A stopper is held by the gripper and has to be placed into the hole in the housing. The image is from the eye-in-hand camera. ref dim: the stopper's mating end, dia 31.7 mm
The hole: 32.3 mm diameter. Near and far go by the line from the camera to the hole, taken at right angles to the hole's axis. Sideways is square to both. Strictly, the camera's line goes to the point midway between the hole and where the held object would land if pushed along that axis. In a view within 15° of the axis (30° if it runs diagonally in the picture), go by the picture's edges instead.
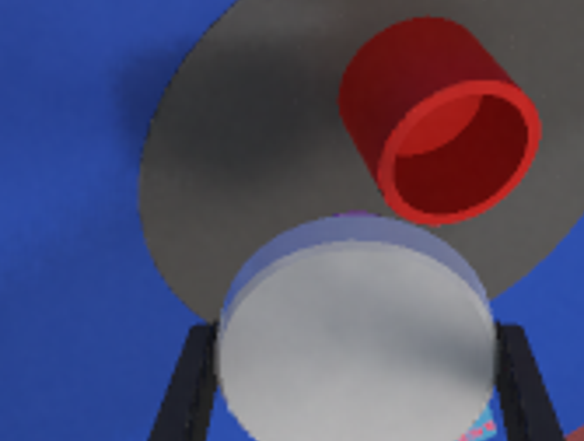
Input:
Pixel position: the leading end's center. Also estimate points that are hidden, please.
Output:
(356, 274)
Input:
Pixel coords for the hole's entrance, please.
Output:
(462, 156)
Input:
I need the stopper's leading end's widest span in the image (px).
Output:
143 px
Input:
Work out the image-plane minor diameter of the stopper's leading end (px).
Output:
121 px
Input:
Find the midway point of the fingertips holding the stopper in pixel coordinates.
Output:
(356, 342)
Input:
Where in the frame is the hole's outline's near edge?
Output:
(437, 106)
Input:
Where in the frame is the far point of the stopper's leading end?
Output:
(384, 328)
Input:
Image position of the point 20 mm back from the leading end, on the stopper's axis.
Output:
(356, 353)
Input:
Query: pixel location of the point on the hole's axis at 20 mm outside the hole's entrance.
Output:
(504, 217)
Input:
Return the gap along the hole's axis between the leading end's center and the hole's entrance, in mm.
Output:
26.3 mm
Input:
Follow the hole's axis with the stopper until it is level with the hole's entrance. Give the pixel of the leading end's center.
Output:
(315, 182)
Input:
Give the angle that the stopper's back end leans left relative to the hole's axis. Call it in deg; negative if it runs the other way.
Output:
13
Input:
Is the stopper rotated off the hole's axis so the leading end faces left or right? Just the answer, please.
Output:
right
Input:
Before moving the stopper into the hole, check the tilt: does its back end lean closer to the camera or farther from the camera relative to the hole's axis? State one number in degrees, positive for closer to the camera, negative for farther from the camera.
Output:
17
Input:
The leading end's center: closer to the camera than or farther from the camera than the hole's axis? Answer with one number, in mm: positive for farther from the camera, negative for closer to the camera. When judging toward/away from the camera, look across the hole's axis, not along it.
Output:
-15.2
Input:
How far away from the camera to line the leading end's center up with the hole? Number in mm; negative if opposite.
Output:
15.2
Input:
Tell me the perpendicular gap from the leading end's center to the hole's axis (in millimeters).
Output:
33.3 mm
